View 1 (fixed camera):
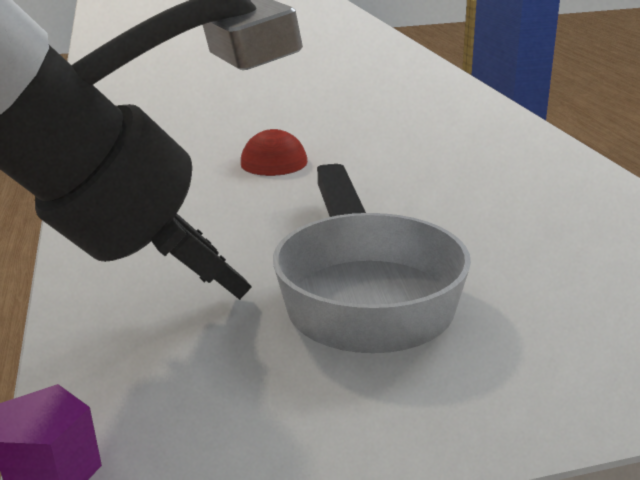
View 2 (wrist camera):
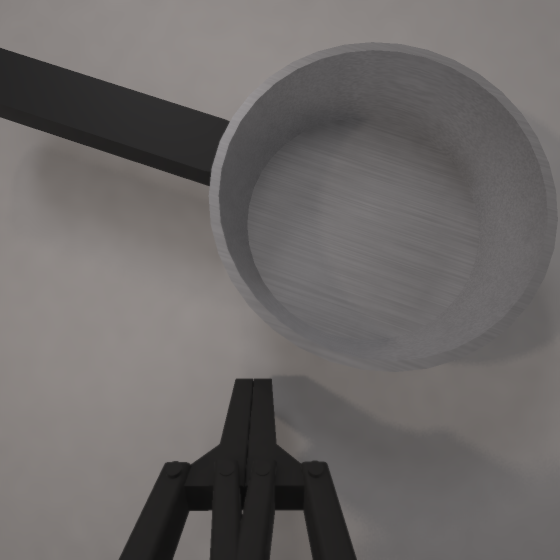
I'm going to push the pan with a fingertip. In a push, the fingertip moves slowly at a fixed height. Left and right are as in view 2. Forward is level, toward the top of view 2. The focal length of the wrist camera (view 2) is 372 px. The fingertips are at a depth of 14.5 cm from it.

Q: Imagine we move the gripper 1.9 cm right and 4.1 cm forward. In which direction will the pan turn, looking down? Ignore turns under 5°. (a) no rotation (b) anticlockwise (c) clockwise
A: a
